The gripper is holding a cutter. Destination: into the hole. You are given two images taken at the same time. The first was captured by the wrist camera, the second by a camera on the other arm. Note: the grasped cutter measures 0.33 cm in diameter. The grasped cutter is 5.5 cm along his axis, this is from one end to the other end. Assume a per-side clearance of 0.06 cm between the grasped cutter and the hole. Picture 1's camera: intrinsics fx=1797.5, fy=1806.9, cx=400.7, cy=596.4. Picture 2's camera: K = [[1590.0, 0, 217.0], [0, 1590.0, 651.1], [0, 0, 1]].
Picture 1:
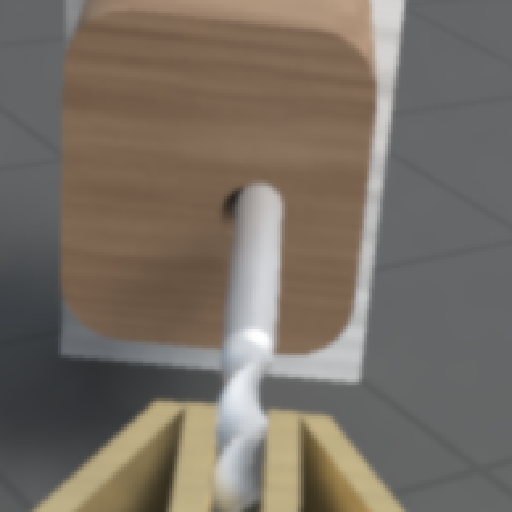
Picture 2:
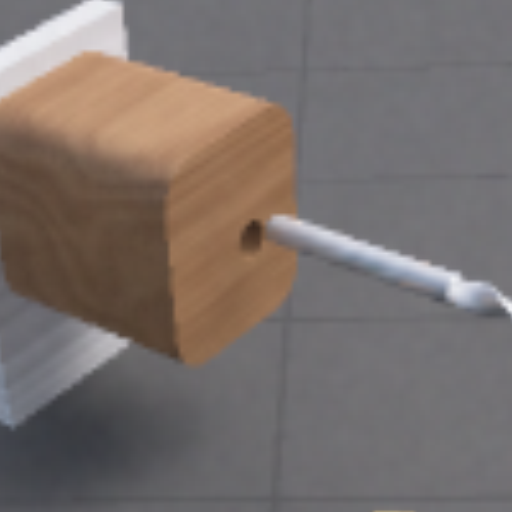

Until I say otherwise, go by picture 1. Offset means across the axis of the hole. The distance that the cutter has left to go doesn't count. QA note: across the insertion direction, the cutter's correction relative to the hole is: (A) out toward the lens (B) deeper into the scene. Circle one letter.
B
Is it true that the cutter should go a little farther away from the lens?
Yes
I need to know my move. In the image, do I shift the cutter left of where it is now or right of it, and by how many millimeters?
Left of it, 0.6 mm
